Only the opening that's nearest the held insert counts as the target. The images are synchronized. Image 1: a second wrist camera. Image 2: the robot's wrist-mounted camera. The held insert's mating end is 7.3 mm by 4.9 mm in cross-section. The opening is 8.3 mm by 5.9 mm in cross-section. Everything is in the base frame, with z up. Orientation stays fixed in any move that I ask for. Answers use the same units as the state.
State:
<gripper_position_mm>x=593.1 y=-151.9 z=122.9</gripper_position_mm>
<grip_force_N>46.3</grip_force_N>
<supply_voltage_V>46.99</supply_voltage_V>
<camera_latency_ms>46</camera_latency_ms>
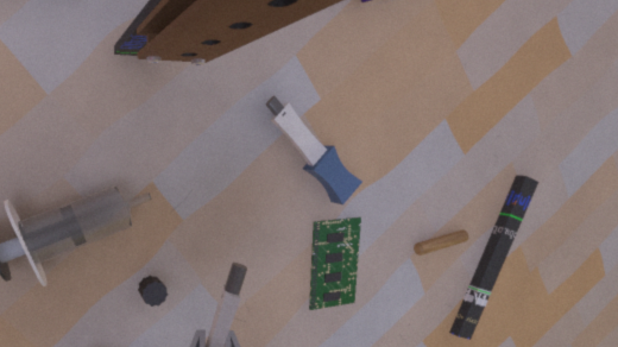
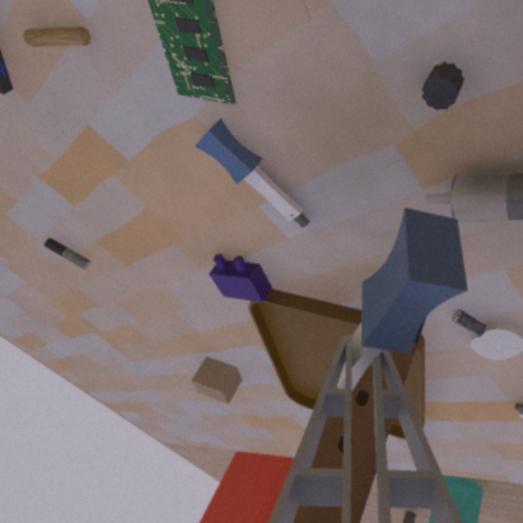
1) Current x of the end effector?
593.1
